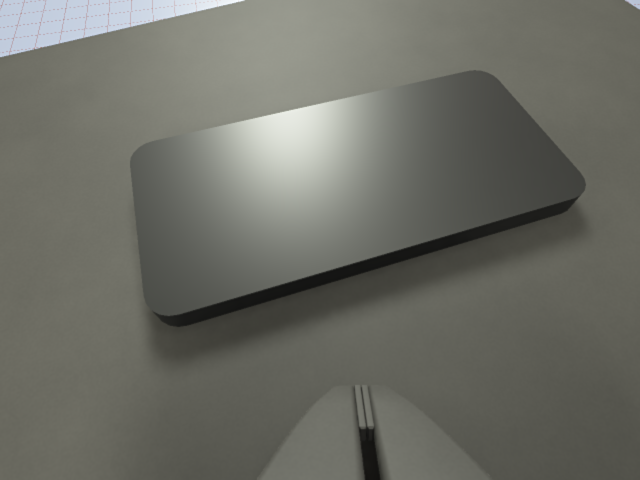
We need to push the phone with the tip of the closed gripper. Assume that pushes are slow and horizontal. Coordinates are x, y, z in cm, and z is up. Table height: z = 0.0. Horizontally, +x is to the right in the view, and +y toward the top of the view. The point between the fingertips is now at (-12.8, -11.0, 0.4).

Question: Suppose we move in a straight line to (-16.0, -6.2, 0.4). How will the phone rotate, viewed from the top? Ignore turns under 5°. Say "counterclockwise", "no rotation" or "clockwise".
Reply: clockwise
